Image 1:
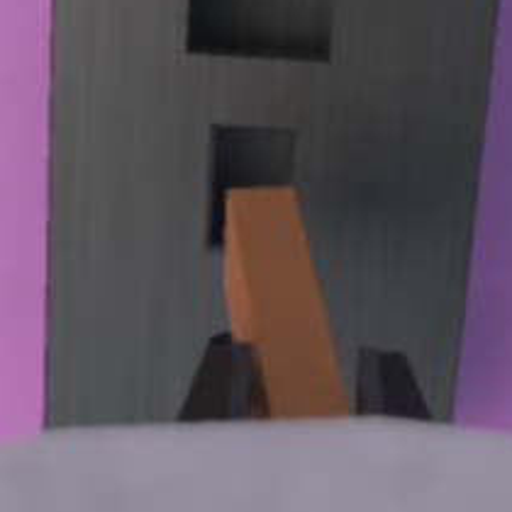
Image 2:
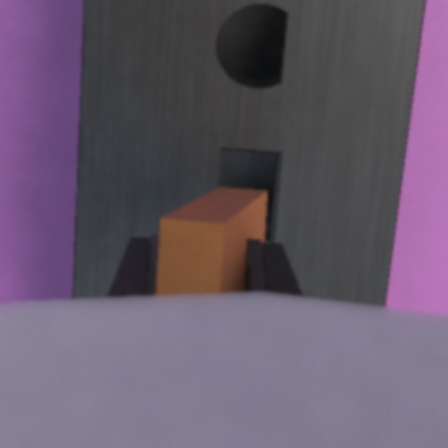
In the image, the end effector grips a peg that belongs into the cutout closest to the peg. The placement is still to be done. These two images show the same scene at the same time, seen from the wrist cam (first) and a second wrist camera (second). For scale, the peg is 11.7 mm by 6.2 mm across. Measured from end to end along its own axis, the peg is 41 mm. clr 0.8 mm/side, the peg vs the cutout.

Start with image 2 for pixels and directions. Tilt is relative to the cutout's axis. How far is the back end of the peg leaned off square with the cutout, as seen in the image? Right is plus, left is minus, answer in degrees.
-7°

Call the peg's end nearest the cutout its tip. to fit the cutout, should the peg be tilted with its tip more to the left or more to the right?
left

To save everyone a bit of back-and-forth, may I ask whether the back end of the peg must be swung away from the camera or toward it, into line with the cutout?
Away

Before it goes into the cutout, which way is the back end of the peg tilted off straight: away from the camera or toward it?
The back end is tilted 18° toward the camera.

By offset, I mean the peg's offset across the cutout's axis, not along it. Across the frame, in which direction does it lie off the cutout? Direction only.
left
